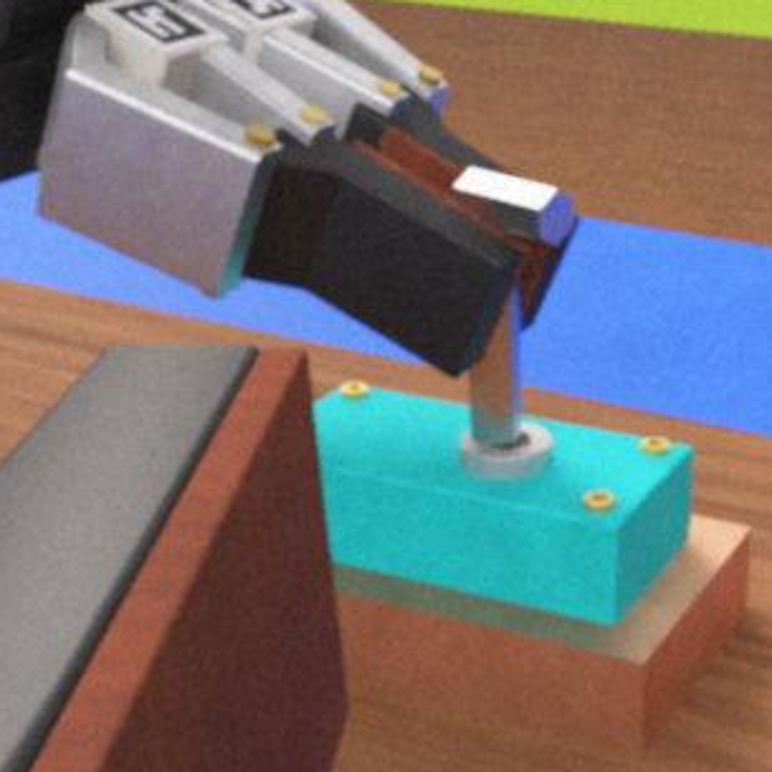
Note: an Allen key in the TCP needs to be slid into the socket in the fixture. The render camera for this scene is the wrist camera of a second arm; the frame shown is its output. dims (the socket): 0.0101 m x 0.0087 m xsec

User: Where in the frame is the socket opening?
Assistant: (506,438)

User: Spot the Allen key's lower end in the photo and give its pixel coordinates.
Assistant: (496,437)

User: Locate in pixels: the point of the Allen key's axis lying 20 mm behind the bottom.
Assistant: (493,333)

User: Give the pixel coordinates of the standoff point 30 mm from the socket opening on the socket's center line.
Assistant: (503,279)

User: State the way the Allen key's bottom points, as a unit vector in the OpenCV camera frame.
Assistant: [-0.01, 0.90, 0.43]

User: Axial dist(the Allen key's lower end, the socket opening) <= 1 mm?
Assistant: yes

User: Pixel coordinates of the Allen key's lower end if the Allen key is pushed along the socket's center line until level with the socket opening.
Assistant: (496,440)

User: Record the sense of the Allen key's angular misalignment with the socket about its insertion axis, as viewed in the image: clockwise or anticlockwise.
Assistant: clockwise

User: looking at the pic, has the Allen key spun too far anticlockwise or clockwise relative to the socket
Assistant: clockwise

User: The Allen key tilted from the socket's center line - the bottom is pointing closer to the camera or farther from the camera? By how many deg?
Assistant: 0 degrees
